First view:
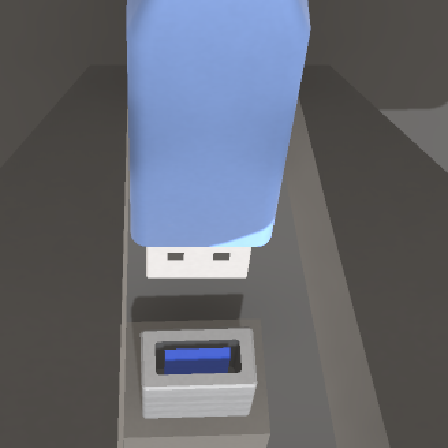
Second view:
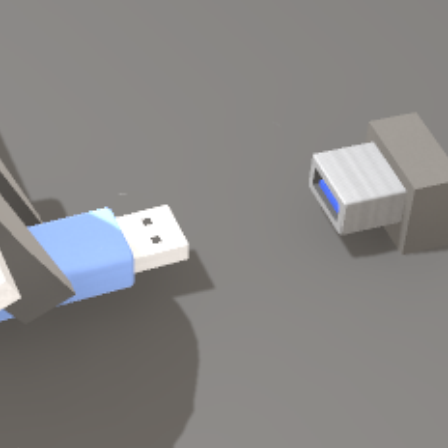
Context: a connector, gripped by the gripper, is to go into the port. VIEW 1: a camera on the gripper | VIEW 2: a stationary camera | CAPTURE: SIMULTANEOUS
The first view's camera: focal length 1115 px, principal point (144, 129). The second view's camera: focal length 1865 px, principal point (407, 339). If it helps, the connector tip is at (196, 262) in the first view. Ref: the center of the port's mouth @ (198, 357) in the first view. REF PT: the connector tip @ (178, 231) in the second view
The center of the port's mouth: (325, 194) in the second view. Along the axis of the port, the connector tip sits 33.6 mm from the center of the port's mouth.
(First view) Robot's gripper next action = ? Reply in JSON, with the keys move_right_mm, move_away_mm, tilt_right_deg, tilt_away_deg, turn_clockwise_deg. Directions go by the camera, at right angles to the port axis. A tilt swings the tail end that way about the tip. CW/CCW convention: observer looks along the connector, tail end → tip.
{"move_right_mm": 1.5, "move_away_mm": 0.2, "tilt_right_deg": 0, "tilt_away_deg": -4, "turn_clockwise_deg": -2}
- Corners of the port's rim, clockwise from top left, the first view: (154, 342), (239, 339), (242, 372), (156, 374)
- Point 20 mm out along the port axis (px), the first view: (203, 304)
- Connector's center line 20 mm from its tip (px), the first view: (203, 173)
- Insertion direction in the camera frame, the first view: [0.00, 0.52, 0.86]
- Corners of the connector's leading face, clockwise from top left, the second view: (167, 203), (189, 244), (188, 259), (167, 219)
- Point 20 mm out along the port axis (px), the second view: (237, 213)
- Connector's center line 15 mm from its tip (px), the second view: (107, 249)
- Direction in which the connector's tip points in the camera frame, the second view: [0.90, -0.26, 0.35]
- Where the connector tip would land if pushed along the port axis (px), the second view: (328, 199)
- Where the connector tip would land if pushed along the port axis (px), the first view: (187, 357)
